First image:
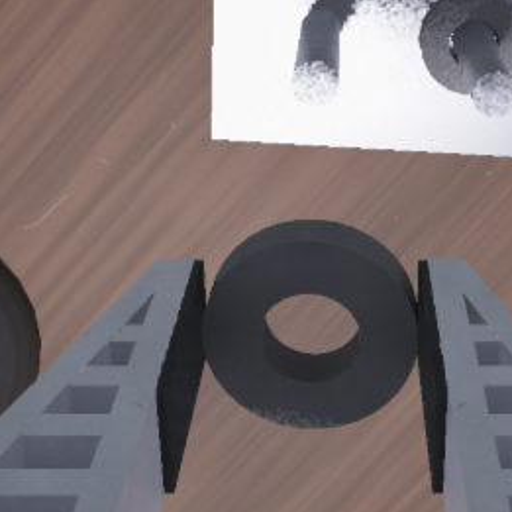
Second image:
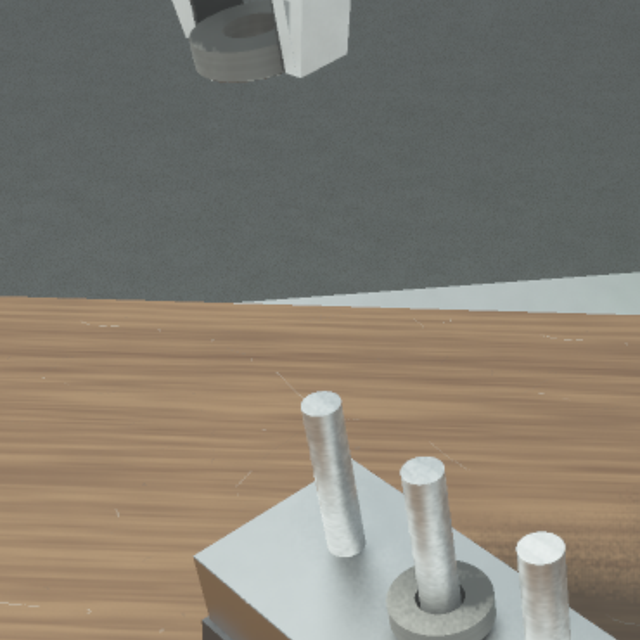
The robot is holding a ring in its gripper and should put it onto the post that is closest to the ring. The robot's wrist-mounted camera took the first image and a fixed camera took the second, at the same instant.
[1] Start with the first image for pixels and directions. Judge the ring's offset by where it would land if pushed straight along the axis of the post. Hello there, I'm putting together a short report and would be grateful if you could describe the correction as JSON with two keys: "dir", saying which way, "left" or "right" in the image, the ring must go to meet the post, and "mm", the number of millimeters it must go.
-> {"dir": "left", "mm": 2}

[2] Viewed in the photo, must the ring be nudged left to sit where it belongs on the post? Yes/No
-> Yes

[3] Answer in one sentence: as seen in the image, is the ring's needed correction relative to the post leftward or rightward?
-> Its needed correction is leftward.

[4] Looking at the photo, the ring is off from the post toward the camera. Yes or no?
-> No

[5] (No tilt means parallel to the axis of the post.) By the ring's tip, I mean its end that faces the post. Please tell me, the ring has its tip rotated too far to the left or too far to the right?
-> Too far to the right.

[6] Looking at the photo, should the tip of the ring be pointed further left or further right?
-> It should be pointed further left.
